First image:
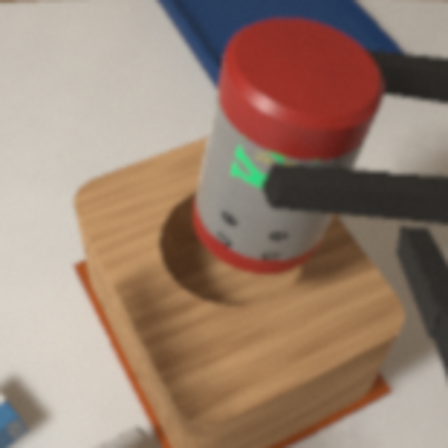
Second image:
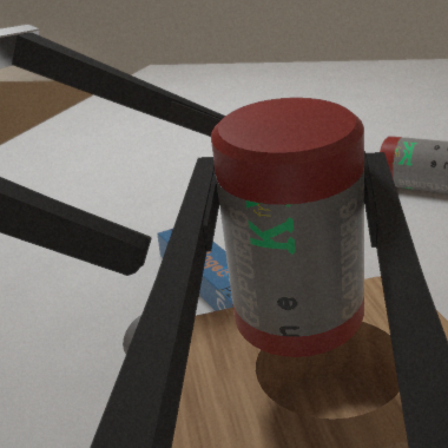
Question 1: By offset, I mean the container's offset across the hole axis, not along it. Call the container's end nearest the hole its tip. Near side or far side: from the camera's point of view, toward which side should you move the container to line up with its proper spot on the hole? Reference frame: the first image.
Far side
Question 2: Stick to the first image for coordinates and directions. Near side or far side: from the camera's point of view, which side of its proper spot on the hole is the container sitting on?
Near side
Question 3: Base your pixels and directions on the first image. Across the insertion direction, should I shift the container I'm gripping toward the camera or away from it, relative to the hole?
I should shift it away from the camera.
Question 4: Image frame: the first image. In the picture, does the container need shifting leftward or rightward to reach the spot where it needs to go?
It needs shifting leftward.
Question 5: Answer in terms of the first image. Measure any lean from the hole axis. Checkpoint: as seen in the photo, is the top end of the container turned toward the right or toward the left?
right
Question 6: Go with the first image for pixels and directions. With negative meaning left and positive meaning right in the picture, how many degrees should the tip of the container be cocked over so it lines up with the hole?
7.0°
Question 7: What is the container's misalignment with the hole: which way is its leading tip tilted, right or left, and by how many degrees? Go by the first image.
Left, 7.0 degrees
